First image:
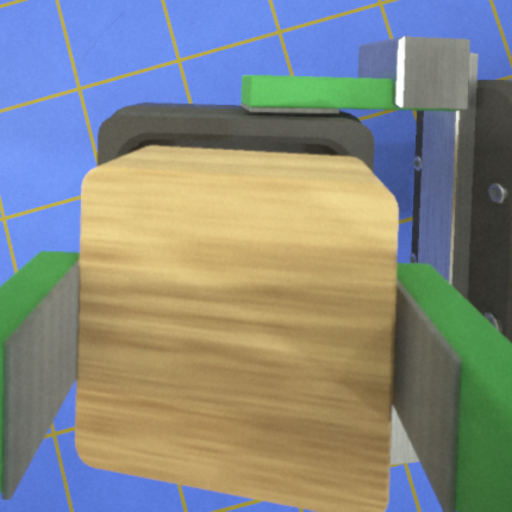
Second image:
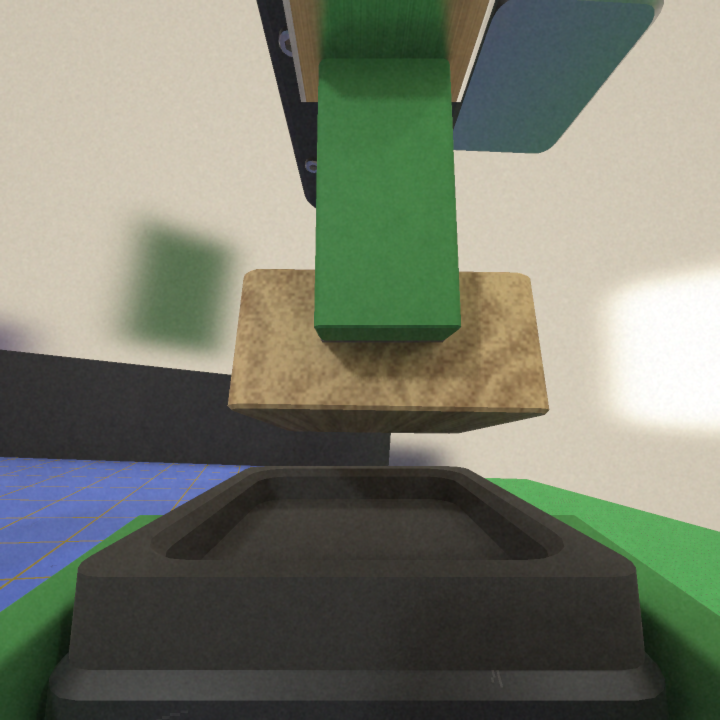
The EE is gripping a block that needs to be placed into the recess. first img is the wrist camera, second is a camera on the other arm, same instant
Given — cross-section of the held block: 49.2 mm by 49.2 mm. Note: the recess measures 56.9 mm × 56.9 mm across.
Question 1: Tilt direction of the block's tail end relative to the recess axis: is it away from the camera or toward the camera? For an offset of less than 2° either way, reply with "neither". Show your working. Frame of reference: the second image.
If it were straight, the block would be seen about 87° from end-on
It's seen about 95° from end-on
Its tail end leans 95 - 87 = 8° away from the camera, so its leading end points toward the camera
=> Away
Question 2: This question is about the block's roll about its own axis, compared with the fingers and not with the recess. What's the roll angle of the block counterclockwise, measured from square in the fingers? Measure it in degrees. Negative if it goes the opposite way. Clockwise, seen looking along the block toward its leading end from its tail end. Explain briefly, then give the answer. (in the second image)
Across its leading end, its midline runs from (268, 423) to (489, 426)
Square in the fingers, that would run from (267, 423) to (489, 426)
So it's rolled about 0°
=> 0
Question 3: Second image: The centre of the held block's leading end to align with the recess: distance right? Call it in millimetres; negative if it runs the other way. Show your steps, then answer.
Leading end at (378, 425), recess at (356, 494)
Gap along the axis ≈ 15.2 mm
Pushed straight in, it lands at (379, 498)
Its miss has a component of 22.3 px right
Scale that way ≈ 4.65 px/mm
Offset = 22.3 / 4.65 = 4.8 mm
=> -4.8
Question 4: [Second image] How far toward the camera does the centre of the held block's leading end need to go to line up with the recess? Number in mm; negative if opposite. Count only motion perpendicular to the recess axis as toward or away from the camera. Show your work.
The second image: leading end at (378, 425), recess at (356, 494)
The first image: leading end at (244, 266), recess at (232, 255)
Let g be the gap along the axis, d the offset away from the second image's camera, and s the offset to the right in the second image
s ≈ 4.8 mm
In the second image it looks 14.0 mm out along the axis: 0.97 g + 0.25 d - 0.01 s = 14.0
In the first image it looks 2.7 mm across the axis (right is positive): -1.0 d + 0.02 s = 2.7
Solving: g = 15.2 mm, d = -2.6 mm
=> -2.6
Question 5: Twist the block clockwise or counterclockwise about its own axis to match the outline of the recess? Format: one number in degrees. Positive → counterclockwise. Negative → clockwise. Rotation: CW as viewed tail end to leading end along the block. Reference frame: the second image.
0
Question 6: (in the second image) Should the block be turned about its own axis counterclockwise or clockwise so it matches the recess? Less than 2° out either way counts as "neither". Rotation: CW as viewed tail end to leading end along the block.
neither
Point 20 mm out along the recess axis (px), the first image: (230, 301)
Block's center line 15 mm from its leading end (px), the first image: (233, 306)
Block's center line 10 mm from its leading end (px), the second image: (378, 380)
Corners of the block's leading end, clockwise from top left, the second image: (224, 407), (554, 412), (456, 433), (289, 431)
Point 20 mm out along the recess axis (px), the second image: (356, 402)
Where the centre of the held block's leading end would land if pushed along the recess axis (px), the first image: (243, 237)
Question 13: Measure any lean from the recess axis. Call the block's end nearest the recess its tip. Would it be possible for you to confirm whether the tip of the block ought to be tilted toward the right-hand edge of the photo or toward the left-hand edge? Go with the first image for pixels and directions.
It ought to be tilted toward the left-hand edge.
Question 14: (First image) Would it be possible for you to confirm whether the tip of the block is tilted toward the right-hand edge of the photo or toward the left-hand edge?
It is tilted toward the right-hand edge.
